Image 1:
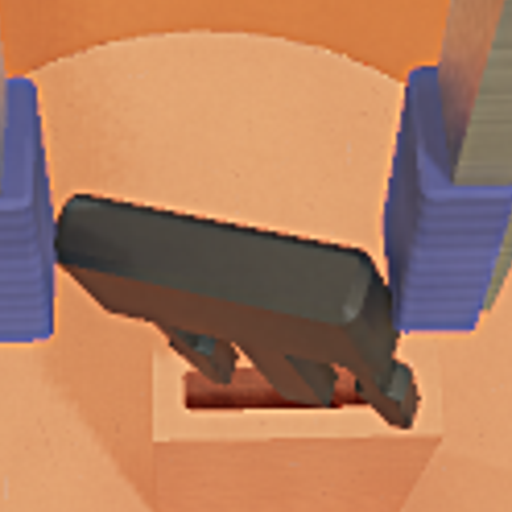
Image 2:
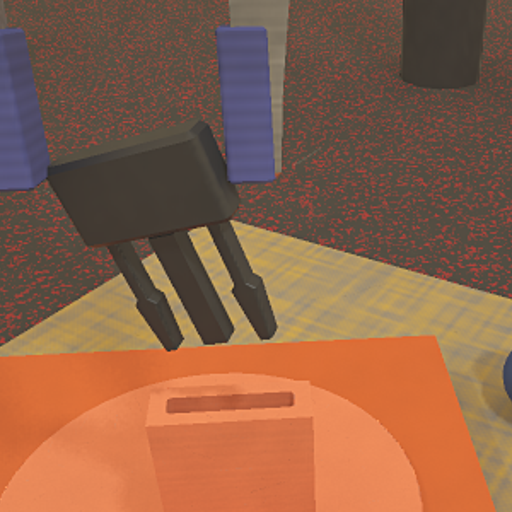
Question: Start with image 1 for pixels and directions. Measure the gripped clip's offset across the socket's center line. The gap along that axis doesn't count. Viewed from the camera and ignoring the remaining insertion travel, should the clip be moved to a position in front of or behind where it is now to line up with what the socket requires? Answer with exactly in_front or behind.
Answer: behind
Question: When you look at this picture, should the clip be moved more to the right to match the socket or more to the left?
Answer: left
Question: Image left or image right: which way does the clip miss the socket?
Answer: Image right
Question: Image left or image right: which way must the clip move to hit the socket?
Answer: Image left
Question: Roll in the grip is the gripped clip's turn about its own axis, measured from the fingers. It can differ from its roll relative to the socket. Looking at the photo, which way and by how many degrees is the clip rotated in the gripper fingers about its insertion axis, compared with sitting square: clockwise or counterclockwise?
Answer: clockwise, 21.0°
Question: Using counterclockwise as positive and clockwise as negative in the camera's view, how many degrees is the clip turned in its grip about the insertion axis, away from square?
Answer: -21.0°
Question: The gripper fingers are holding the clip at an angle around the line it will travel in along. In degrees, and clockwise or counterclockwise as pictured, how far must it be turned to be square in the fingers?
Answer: 21.0 degrees, counterclockwise
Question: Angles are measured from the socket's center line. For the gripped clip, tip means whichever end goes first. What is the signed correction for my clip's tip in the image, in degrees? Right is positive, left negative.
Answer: -18.3°
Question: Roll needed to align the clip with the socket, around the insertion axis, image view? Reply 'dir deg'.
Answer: ccw 20.6
